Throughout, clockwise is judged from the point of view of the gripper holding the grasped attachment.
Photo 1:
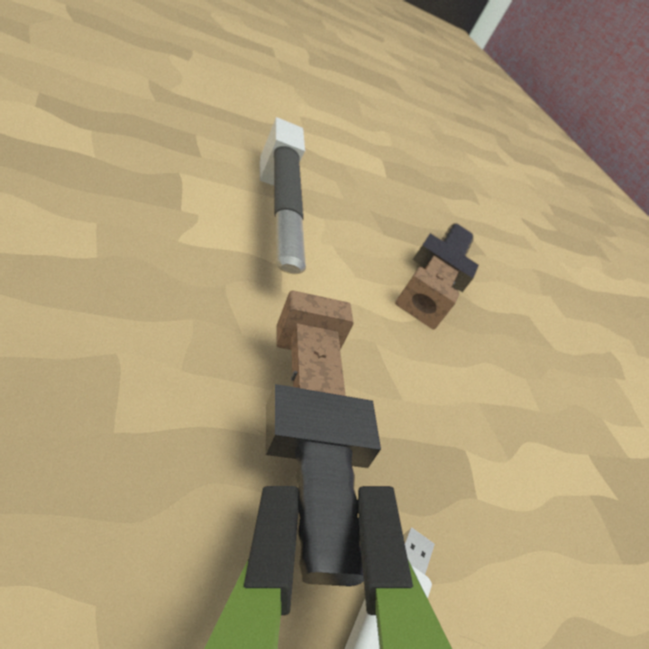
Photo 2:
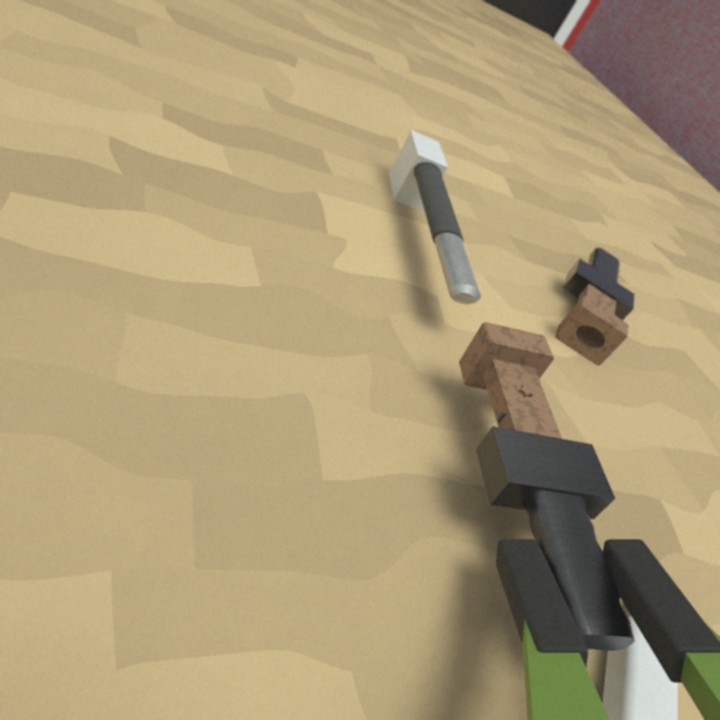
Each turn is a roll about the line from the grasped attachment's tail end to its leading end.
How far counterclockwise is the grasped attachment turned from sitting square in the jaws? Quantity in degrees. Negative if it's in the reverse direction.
-19

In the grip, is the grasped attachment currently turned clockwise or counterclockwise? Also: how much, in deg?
19° clockwise
